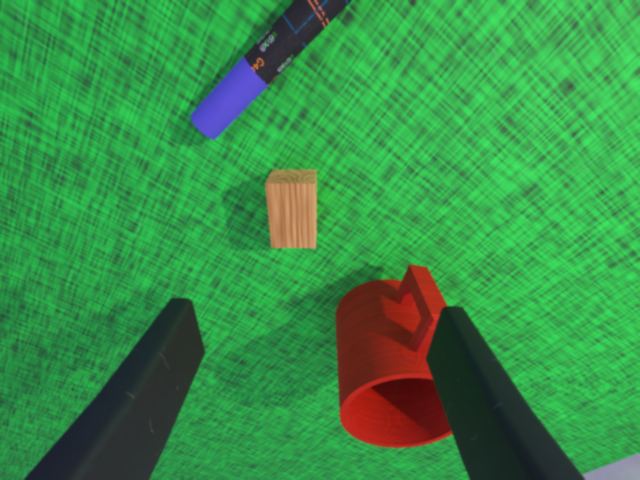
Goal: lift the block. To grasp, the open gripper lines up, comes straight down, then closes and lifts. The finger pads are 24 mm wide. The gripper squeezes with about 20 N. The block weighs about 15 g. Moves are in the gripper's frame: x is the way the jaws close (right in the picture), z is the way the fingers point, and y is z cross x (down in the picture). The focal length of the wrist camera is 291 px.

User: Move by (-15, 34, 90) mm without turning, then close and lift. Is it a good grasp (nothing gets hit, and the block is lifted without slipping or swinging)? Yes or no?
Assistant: No

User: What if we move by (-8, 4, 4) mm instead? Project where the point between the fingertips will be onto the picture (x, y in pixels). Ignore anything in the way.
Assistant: (292, 329)

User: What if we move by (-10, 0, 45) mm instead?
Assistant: (295, 250)

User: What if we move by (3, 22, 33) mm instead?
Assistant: (324, 308)

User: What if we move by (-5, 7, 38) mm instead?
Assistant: (305, 274)
